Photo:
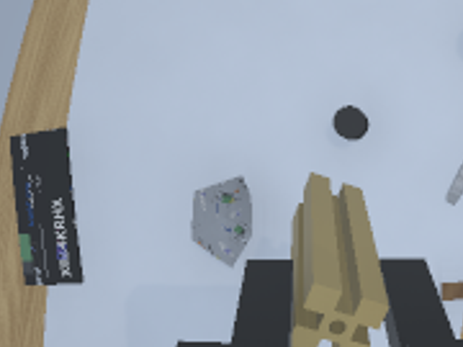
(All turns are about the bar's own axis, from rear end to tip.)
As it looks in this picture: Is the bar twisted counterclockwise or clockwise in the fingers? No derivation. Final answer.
Clockwise

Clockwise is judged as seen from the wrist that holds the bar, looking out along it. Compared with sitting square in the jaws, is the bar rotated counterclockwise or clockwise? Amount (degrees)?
Clockwise, 20°

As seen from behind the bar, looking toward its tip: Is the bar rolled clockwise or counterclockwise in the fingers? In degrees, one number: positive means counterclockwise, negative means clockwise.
-20

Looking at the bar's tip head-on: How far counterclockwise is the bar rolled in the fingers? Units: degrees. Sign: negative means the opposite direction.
20
